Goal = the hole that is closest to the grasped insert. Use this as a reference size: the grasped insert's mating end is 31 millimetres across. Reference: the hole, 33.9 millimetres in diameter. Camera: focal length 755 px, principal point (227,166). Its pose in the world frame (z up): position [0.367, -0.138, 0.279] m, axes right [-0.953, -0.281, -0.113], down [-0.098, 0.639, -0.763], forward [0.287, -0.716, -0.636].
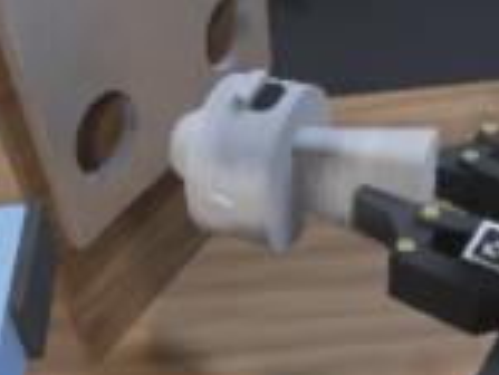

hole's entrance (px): (108,135)
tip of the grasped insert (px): (184,143)
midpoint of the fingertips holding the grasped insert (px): (377,183)
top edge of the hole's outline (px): (123,91)
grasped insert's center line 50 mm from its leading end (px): (319,173)
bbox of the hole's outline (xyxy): [75, 90, 138, 179]
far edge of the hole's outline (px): (134,143)
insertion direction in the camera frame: [-0.83, -0.28, 0.49]
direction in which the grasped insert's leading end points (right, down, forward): [-0.89, -0.21, 0.41]
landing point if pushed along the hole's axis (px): (118,121)
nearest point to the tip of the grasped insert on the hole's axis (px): (174,158)

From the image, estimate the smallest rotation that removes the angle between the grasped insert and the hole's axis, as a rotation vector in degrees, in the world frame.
[0, 0, -7]

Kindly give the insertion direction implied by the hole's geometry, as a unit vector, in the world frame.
[0.95, -0.30, 0.00]

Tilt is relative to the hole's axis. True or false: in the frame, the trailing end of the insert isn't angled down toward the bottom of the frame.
True

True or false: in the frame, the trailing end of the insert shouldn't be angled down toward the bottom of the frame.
False

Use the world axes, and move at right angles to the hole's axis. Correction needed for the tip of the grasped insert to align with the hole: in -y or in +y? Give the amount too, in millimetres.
+y, 6.1 mm

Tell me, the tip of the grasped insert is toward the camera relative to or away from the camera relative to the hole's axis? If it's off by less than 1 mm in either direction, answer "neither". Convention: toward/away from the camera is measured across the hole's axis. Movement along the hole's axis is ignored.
away

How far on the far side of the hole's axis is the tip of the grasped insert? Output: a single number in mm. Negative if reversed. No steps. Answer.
2.8

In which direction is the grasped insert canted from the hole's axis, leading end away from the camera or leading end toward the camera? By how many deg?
toward, 5°

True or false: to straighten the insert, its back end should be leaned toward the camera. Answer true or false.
true
